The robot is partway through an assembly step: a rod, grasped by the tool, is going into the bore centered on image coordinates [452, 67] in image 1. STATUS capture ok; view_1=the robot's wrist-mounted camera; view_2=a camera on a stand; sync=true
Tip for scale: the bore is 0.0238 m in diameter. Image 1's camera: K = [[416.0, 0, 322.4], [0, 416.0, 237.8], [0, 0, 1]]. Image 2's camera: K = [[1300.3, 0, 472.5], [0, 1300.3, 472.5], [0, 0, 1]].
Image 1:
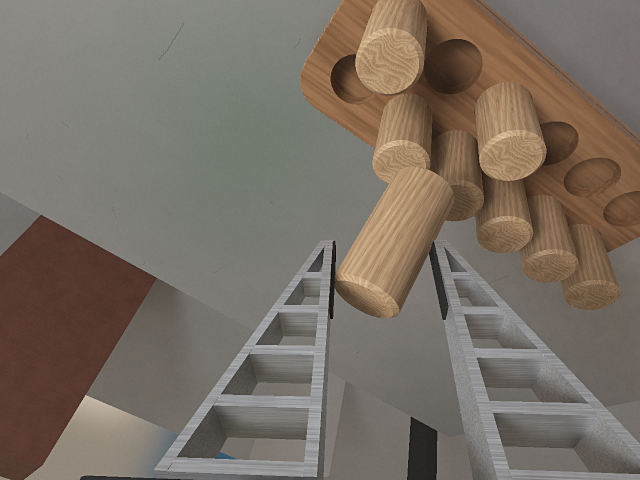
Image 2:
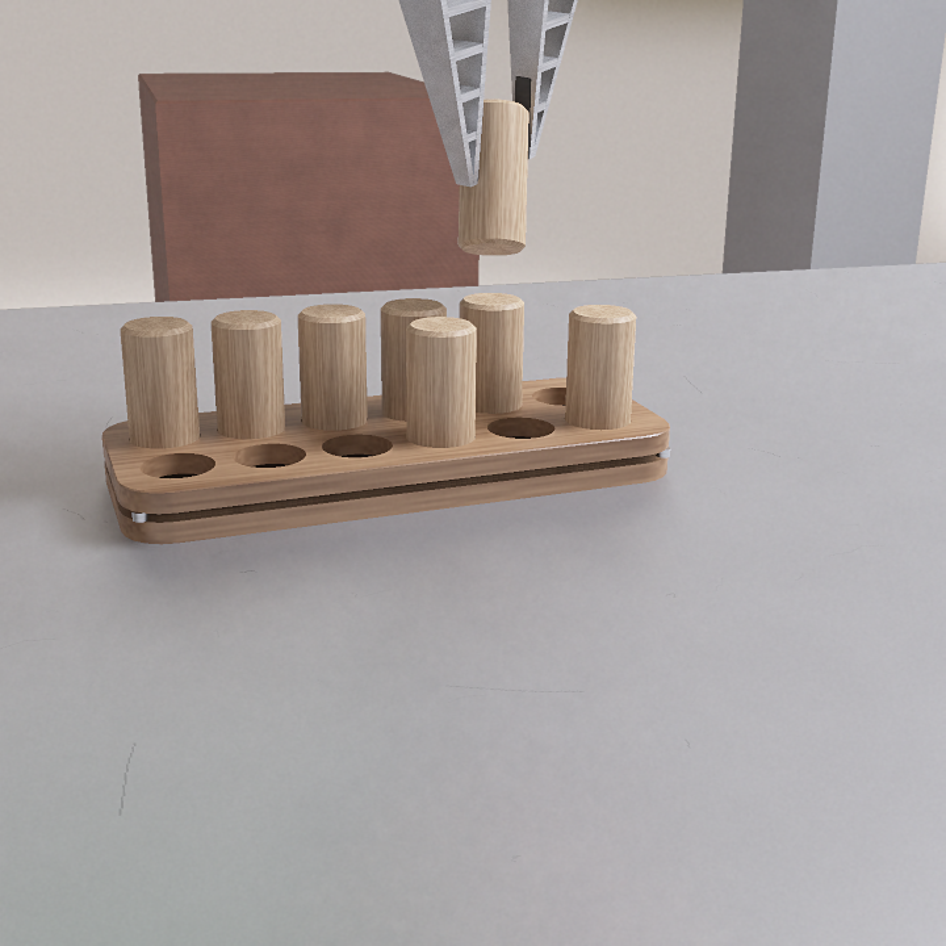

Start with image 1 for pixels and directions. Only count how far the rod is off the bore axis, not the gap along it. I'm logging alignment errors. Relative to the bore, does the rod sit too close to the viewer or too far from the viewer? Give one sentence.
It sits too far from the viewer.

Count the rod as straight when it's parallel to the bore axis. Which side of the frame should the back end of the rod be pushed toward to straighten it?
Right

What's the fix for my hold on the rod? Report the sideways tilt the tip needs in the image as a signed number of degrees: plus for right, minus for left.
-20.1°

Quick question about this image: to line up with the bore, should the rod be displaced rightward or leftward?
It should be displaced rightward.

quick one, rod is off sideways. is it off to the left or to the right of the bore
to the left

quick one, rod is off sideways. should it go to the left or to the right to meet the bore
to the right

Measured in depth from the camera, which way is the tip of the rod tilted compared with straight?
Toward the camera

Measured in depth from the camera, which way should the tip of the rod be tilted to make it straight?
Away from the camera
